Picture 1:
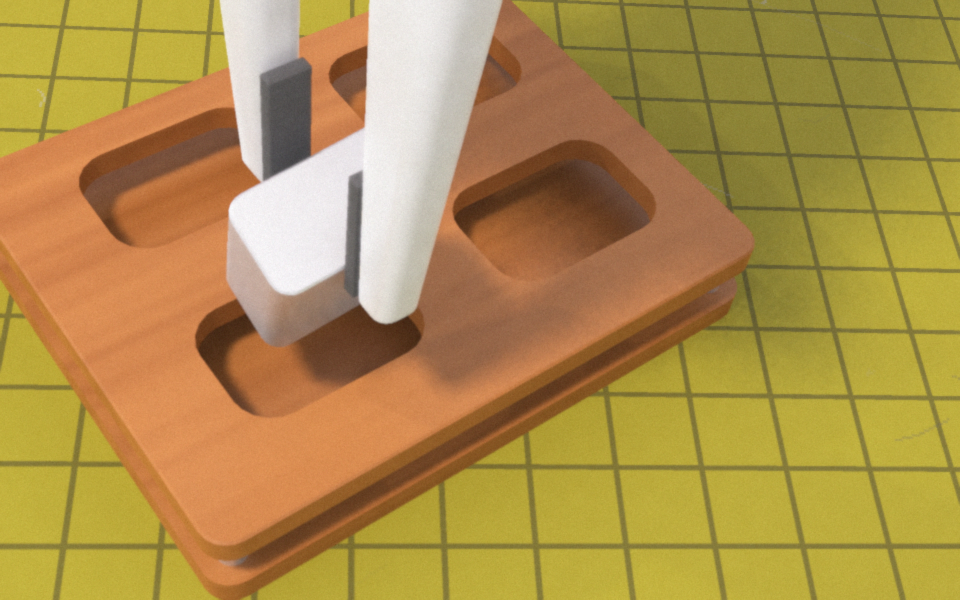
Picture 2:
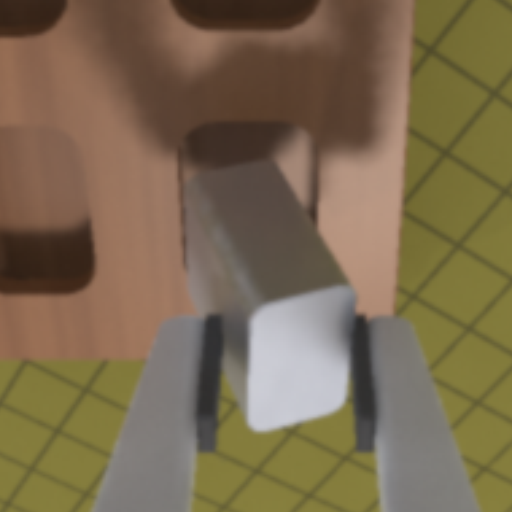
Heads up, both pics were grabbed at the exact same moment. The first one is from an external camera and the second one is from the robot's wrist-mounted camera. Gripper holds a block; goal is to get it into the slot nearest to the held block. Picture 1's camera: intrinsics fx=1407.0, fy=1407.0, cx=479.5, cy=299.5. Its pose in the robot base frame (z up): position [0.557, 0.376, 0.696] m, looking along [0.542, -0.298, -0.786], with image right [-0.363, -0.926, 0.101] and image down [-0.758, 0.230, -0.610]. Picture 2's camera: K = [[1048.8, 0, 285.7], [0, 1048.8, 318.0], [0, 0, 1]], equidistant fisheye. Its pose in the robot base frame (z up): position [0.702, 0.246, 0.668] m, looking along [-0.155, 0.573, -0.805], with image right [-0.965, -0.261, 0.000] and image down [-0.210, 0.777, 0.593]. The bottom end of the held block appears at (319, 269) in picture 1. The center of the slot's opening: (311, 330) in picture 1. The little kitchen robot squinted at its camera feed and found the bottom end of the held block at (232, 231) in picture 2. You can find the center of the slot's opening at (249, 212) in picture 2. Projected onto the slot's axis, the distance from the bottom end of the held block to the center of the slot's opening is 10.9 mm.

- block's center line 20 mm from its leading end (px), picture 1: (330, 230)
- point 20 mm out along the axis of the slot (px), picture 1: (312, 250)
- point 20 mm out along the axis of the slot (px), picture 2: (245, 278)
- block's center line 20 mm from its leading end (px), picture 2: (275, 314)
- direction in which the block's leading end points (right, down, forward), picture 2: [-0.35, -0.67, 0.65]
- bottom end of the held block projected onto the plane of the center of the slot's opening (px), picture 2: (234, 197)
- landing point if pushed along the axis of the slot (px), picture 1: (318, 312)

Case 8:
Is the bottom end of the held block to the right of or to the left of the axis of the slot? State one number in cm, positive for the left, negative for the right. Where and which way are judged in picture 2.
0.26

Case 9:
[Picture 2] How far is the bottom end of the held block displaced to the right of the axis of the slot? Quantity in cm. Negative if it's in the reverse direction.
-0.26

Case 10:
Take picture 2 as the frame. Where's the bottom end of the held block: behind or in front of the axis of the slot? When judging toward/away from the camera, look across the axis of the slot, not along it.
in front

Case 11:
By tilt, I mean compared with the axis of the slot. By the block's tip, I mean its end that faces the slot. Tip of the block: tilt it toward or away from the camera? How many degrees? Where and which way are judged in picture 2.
Away, 7°

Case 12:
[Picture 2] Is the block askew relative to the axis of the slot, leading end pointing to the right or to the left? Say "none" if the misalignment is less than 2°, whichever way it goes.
left

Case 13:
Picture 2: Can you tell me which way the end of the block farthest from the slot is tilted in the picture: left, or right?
Right

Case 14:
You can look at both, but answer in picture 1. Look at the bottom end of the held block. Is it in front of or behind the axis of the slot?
behind

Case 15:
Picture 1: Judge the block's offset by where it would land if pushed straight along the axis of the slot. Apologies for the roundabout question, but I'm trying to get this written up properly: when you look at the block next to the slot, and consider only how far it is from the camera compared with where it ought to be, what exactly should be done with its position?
Move it closer to the camera

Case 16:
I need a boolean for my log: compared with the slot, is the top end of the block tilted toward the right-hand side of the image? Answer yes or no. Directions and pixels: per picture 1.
yes

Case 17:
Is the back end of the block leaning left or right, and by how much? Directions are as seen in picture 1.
Right, 4°
